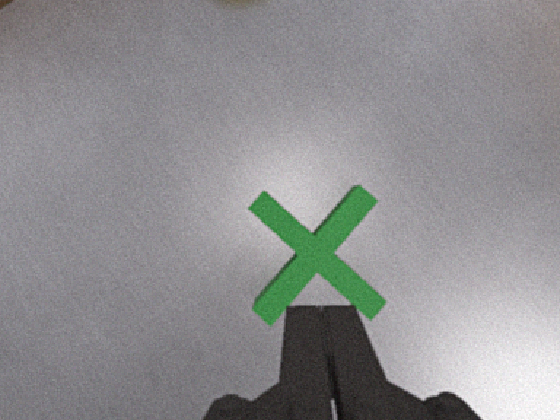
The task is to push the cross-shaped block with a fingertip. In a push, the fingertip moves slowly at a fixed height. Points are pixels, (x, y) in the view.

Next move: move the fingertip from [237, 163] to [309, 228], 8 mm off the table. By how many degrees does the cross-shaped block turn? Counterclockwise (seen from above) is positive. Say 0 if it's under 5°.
-13
